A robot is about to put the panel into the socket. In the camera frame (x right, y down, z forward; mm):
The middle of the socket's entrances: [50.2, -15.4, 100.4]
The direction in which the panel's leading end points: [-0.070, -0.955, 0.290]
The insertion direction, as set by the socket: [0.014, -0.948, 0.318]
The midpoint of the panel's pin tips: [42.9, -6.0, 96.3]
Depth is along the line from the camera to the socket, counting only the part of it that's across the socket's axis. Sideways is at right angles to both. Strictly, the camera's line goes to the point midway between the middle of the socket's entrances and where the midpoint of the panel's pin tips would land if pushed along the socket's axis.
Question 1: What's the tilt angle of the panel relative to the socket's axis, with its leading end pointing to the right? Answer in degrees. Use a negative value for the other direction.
-4
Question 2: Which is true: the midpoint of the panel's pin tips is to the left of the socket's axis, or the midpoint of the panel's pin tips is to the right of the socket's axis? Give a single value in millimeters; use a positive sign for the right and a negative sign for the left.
-5.9
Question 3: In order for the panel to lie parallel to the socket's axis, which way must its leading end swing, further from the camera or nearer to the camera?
Further
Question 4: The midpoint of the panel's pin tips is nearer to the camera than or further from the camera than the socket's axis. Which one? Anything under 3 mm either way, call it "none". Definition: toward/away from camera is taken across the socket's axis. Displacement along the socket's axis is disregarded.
Nearer
